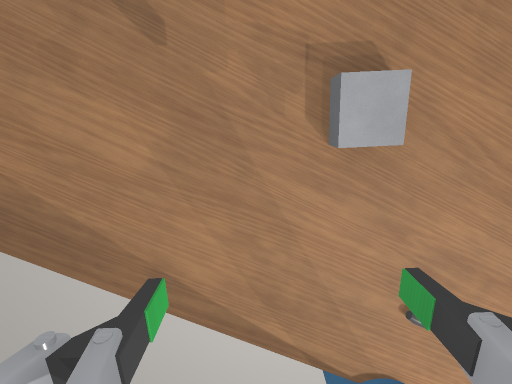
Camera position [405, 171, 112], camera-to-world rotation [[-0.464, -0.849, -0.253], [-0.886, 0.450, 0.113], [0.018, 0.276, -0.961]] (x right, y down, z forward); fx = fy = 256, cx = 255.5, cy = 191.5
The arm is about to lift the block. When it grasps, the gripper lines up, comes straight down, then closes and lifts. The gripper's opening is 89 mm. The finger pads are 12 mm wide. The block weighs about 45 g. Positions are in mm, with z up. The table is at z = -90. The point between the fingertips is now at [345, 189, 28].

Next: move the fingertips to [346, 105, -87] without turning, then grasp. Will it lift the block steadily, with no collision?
Yes
